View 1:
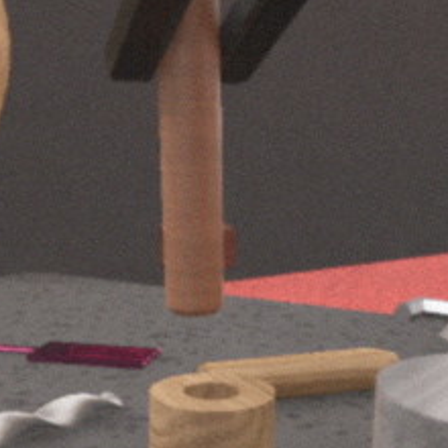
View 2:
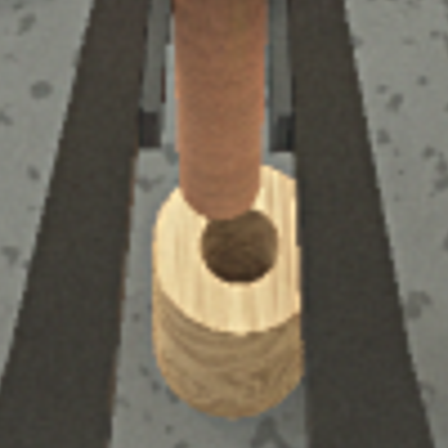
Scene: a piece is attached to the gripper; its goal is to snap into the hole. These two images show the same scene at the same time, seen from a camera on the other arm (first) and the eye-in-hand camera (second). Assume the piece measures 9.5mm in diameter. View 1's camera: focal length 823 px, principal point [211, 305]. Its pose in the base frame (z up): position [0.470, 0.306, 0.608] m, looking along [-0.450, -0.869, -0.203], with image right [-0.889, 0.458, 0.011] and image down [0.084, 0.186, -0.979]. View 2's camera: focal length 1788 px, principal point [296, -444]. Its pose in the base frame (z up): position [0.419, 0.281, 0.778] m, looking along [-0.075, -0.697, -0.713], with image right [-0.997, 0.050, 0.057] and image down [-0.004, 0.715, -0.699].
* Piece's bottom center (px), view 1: [195, 312]
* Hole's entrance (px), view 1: [212, 390]
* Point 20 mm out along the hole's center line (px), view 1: [213, 272]
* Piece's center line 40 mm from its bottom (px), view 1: [188, 56]
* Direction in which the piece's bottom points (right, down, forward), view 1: [0.02, 0.98, 0.21]
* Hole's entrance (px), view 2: [240, 244]
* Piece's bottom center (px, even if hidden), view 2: [220, 185]
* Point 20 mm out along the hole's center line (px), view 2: [246, 169]
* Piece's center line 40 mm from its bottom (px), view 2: [219, 1]
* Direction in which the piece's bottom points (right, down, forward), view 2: [-0.03, 0.71, 0.71]
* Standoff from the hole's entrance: 13.4 mm
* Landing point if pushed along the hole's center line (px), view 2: [217, 234]
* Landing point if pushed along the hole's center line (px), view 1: [194, 390]
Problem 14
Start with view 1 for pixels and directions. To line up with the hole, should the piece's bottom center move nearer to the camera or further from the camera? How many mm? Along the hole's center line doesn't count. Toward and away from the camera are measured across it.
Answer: Further, 0.1 mm
